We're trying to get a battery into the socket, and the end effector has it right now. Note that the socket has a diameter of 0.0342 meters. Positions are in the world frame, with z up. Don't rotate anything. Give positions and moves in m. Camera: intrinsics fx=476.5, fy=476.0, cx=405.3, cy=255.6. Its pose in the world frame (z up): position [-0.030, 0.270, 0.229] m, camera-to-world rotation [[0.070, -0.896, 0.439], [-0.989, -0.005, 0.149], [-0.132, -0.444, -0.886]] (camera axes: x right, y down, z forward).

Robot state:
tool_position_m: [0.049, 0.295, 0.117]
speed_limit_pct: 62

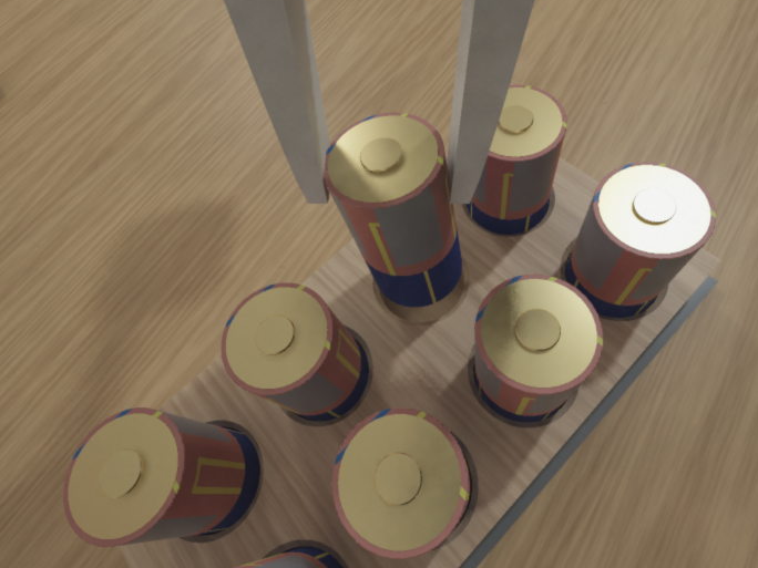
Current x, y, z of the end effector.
[0.049, 0.295, 0.117]
